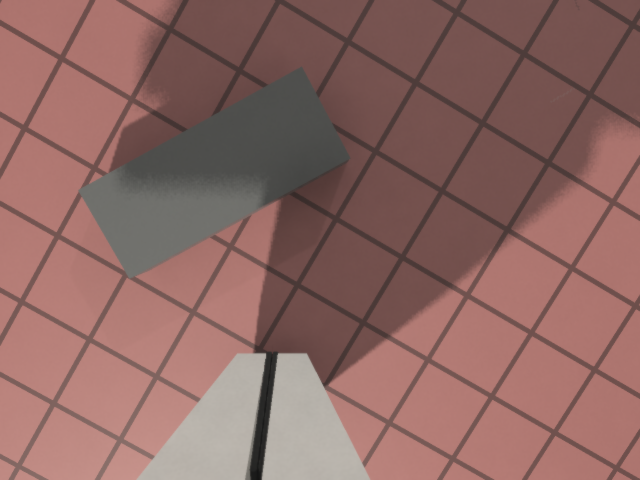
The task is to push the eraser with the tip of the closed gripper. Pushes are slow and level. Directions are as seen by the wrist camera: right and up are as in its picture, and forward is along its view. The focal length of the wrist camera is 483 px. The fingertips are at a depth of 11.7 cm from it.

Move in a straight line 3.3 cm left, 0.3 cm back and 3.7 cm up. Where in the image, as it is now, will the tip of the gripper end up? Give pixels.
(133, 225)

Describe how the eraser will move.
It slides, and turns clockwise by about 30° (seen from above).

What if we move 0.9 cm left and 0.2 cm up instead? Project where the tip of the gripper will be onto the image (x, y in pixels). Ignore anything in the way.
(235, 372)
